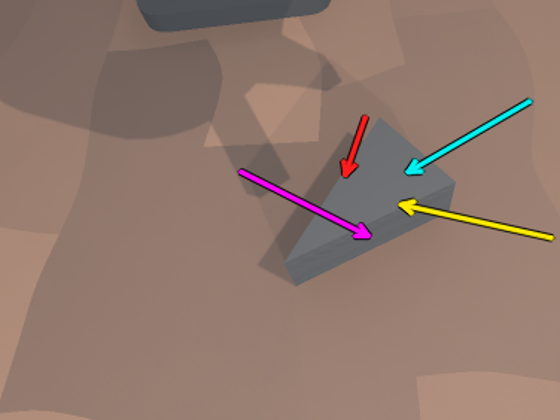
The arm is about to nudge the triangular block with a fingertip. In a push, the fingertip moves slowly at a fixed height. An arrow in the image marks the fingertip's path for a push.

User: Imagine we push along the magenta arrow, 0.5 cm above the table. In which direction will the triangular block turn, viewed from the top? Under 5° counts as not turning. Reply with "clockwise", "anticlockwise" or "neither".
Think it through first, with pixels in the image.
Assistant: The push goes from (240, 171) to (368, 236).
In the image, it goes mostly right.
The center of mass is at (376, 199). Projected to the push's height, it's at (376, 206).
The push's line passes below the center of mass.
Pushing right, below the center of mass, turns it counterclockwise.
Answer: anticlockwise
